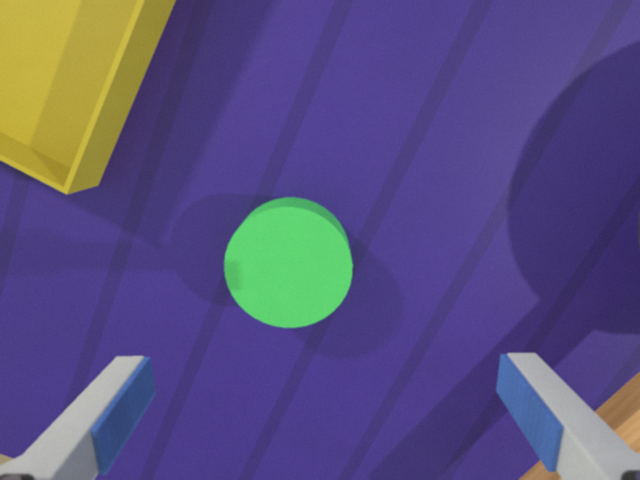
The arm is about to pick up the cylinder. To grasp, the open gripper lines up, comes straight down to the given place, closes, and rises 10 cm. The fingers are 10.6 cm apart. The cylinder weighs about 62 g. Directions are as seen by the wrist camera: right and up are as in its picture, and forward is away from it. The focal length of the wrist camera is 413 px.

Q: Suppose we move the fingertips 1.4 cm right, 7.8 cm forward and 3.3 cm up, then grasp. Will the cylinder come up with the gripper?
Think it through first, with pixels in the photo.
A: Open fingertips: (244, 256) and (458, 254)
Their height above the table: 1.3 cm
Way in: a finger hits the cylinder at (240, 276).
Answer: No.

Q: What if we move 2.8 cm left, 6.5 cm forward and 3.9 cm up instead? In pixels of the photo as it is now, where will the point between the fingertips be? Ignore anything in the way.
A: (264, 244)

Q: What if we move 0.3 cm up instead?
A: (325, 363)
